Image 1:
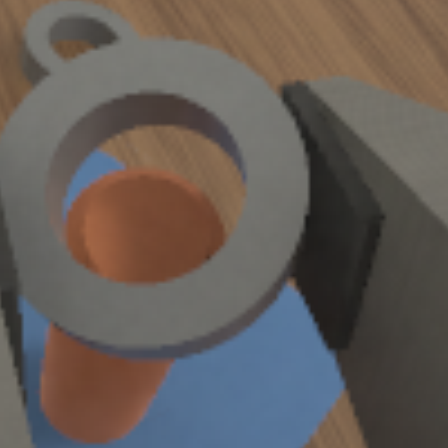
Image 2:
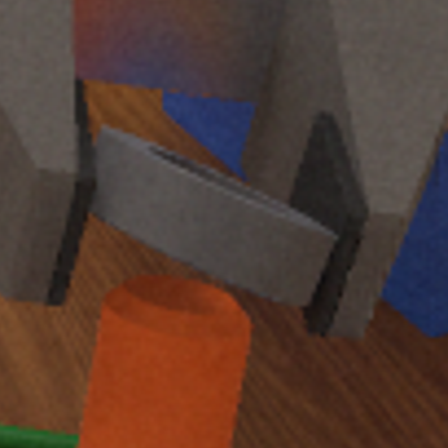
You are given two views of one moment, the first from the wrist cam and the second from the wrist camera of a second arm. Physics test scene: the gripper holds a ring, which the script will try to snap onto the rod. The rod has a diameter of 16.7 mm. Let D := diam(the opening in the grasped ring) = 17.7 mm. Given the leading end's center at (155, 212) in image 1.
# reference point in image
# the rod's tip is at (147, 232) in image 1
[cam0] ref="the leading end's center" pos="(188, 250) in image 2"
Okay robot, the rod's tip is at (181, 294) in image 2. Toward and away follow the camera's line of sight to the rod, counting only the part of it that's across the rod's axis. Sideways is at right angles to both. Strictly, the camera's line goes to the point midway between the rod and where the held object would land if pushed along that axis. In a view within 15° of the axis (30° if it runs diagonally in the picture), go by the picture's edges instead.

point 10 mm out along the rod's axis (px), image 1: (162, 187)
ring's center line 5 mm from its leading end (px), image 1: (149, 196)
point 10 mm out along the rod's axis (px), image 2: (196, 206)
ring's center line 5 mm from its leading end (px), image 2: (206, 208)
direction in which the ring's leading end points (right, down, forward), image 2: [-0.41, 0.91, -0.07]
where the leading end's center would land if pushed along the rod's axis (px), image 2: (180, 293)
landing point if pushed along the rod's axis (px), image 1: (148, 233)
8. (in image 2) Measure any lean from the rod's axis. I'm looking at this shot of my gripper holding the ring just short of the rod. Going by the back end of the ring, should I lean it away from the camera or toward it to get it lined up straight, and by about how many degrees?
Toward the camera, 10°
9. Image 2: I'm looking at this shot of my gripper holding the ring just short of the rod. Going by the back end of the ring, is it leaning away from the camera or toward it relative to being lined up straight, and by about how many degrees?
Away from the camera, 10°
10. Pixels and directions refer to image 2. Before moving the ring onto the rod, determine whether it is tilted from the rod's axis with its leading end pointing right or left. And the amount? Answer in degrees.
14 deg left
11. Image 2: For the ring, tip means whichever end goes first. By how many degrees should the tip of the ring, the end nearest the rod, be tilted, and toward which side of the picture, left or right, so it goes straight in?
14° to the right
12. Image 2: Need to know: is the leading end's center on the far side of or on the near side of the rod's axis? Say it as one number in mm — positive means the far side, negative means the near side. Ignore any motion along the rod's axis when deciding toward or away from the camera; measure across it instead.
0
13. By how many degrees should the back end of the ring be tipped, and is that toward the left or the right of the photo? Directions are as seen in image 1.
11°, toward the right.
